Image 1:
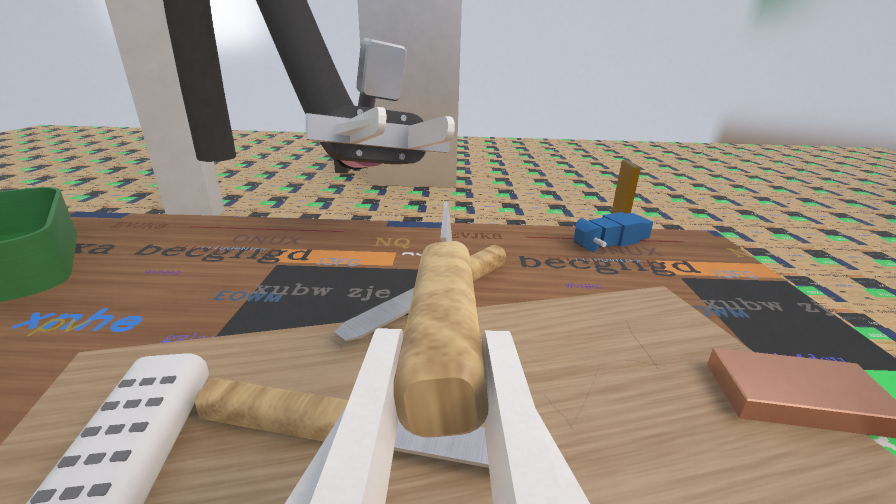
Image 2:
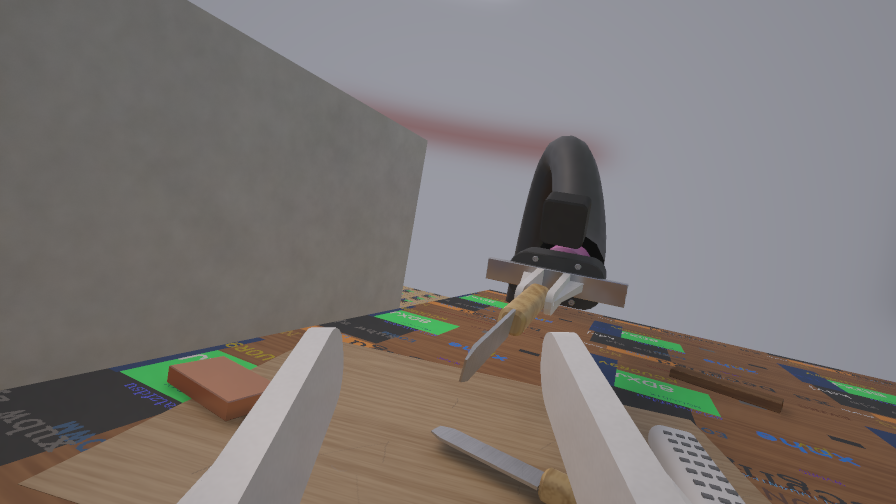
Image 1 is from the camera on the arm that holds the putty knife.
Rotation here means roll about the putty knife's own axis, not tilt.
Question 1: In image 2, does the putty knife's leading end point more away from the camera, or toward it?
toward
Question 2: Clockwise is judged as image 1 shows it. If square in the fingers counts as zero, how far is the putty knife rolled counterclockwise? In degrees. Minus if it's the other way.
+8
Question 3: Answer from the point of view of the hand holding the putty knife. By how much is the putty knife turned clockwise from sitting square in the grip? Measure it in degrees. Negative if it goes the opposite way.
-8
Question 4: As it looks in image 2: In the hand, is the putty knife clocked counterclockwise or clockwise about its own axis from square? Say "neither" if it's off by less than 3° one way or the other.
clockwise
